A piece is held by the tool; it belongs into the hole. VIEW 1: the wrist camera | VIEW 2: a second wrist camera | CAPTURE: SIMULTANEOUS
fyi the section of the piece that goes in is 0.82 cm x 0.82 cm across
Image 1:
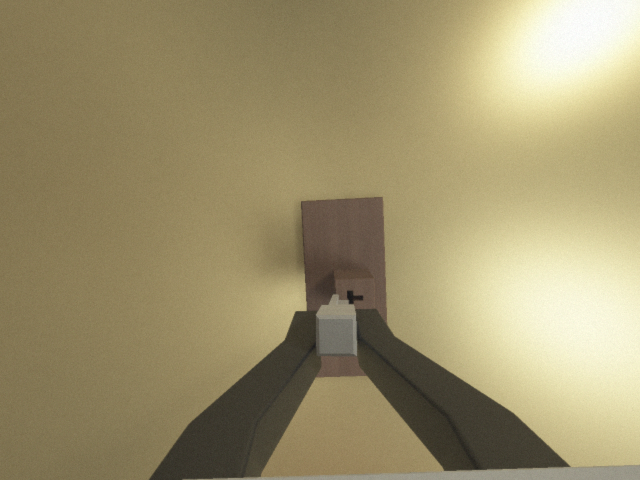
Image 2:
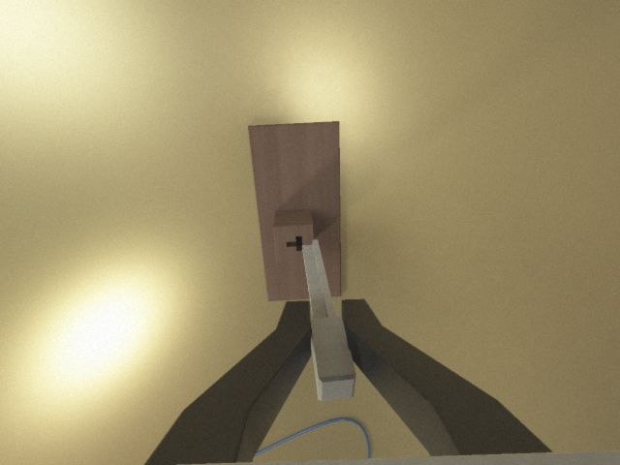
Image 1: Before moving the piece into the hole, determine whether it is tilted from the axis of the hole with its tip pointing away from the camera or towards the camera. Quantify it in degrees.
away, 10°
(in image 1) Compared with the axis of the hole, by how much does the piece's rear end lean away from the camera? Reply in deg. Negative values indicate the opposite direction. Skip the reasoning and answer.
-10
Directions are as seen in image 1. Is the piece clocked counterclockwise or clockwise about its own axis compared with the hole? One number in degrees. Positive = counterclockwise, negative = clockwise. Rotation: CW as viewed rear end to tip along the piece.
-1
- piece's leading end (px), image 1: (340, 302)
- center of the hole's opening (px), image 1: (355, 298)
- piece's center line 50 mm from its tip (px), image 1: (338, 317)
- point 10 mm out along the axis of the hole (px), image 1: (356, 303)
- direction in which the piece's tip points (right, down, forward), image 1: [0.08, 0.08, 0.99]
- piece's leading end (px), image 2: (310, 246)
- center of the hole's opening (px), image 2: (294, 244)
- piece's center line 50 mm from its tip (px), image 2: (323, 315)
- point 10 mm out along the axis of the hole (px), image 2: (294, 251)
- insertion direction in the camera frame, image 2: [-0.05, -0.36, 0.93]
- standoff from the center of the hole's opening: 5.2 mm
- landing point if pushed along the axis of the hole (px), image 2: (309, 242)
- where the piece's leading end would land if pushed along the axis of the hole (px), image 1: (340, 299)
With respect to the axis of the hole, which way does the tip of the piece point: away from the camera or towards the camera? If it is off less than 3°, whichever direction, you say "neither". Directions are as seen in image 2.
towards
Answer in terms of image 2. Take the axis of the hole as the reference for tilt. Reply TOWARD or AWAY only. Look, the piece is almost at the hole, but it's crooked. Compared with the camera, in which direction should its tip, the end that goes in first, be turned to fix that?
AWAY
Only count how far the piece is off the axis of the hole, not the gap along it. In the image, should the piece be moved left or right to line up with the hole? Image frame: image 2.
Left
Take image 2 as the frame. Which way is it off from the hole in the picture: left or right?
Right
